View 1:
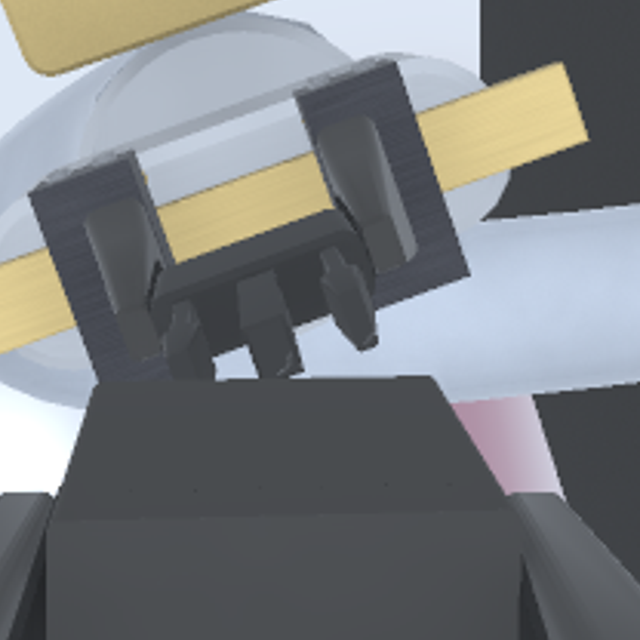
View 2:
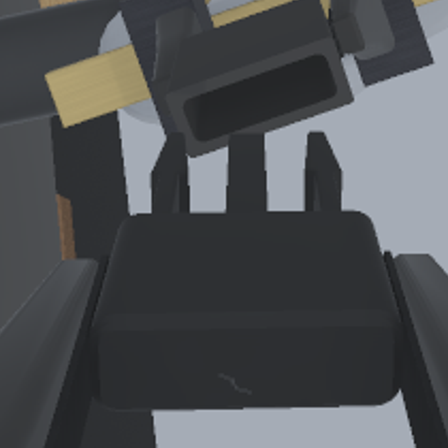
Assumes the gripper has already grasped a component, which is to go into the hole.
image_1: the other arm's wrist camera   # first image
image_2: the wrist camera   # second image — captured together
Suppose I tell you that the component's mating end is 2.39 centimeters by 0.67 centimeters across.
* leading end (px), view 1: [273, 351]
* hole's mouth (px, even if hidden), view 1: [266, 448]
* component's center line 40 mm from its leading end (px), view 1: [260, 279]
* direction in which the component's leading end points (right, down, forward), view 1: [0.07, 0.07, -0.99]
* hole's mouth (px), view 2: [260, 98]
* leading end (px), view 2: [246, 154]
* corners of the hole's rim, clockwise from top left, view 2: [179, 101], [324, 51], [339, 95], [196, 144]
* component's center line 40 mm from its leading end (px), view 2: [247, 320]
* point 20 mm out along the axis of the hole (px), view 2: [262, 144]
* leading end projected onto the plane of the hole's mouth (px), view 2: [246, 91]
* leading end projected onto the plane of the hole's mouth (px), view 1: [286, 426]

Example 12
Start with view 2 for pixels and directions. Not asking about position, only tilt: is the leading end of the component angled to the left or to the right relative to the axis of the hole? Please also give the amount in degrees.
0°

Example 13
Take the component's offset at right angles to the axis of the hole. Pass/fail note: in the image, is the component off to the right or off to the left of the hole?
Off to the left

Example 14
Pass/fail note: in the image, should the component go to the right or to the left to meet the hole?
To the right

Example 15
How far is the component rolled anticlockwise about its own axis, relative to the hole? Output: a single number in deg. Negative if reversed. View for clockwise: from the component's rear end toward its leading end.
-20

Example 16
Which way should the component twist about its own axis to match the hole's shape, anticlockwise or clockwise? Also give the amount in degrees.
anticlockwise, 20°

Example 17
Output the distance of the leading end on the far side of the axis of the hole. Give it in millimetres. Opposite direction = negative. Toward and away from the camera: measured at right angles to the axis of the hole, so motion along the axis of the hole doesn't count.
-1.2

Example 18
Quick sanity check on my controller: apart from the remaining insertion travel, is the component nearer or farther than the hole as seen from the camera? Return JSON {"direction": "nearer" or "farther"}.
{"direction": "nearer"}

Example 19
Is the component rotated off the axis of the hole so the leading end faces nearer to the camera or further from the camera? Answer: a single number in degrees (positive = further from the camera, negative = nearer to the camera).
0
